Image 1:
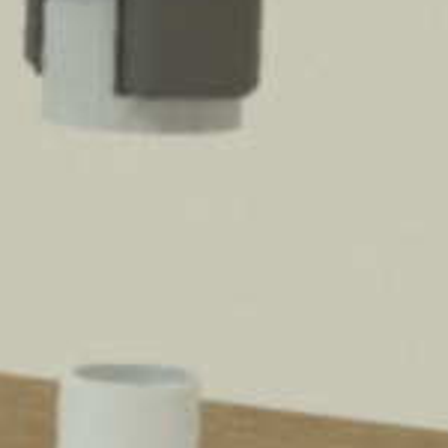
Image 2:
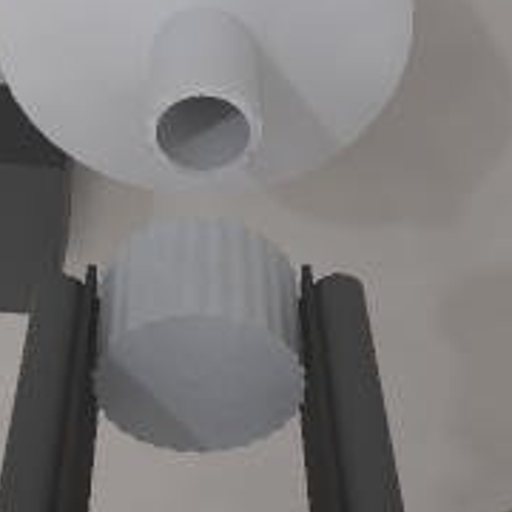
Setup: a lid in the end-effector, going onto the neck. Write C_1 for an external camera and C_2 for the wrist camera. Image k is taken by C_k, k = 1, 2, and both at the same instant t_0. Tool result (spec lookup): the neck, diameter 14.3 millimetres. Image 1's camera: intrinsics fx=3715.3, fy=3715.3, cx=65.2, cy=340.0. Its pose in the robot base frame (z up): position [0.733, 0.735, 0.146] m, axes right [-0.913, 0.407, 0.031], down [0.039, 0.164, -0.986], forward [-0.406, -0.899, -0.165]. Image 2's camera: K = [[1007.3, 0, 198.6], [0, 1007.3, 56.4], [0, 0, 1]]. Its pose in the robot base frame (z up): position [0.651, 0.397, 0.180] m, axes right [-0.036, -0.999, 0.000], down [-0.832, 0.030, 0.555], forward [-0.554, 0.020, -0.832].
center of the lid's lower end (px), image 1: [141, 122]
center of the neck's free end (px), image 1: [130, 374]
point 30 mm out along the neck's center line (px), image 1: [140, 79]
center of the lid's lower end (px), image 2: [199, 288]
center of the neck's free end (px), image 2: [203, 134]
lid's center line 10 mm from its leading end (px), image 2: [199, 367]
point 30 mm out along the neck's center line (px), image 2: [203, 320]
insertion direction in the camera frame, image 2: [0.00, -0.55, 0.83]
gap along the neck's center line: 25.6 mm
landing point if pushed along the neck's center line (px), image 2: [199, 134]
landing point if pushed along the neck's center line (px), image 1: [132, 375]

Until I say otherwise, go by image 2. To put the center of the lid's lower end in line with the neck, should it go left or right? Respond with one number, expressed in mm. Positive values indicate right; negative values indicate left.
+0.5
